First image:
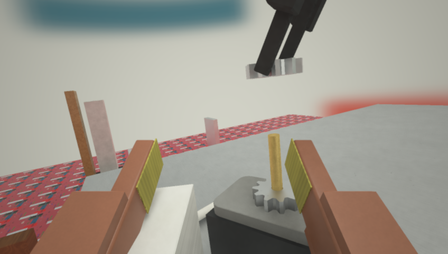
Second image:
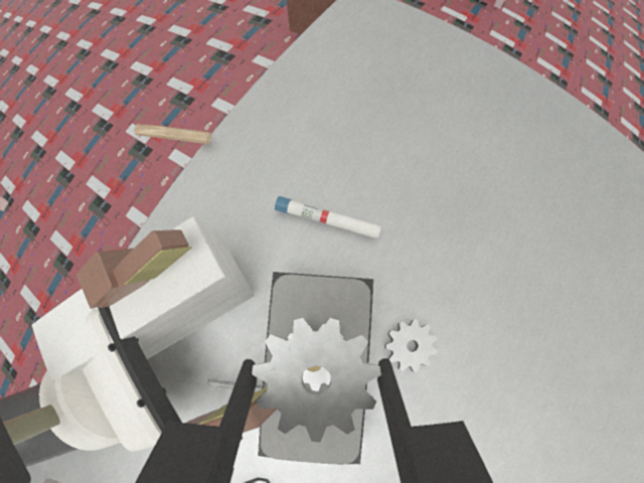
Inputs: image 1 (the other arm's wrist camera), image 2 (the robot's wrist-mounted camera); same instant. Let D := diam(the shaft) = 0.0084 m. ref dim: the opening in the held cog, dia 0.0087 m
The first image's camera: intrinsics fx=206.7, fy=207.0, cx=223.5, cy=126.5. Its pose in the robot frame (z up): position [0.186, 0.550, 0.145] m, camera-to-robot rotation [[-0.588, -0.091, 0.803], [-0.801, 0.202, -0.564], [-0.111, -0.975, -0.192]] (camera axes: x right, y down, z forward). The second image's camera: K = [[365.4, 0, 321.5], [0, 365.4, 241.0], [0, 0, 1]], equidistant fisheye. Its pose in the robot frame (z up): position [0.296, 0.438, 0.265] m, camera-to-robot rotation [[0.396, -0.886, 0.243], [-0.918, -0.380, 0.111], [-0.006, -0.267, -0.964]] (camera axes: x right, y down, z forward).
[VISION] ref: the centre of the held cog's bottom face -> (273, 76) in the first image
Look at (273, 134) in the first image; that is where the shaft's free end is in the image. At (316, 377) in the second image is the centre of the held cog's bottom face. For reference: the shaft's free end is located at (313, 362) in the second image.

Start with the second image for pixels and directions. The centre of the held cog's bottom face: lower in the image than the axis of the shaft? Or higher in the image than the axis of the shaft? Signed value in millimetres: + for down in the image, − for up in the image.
+2.2

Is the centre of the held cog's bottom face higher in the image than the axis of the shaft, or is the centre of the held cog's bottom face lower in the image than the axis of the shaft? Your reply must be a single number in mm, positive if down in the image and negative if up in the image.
+2.2
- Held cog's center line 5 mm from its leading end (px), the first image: (273, 68)
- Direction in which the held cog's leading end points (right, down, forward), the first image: [0.11, 0.98, 0.19]
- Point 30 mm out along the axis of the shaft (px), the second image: (310, 367)
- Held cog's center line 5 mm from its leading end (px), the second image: (316, 379)
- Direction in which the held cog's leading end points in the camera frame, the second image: [0.01, 0.27, 0.96]
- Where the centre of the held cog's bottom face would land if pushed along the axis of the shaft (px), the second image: (318, 367)
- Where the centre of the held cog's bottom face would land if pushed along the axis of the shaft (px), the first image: (277, 134)

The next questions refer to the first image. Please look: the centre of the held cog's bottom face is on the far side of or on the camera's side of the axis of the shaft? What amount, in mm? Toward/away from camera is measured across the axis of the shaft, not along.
1.7 mm to the far side

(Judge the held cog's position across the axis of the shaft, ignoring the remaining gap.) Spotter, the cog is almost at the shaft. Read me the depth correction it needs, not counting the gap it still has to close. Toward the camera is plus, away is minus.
+1.7 mm
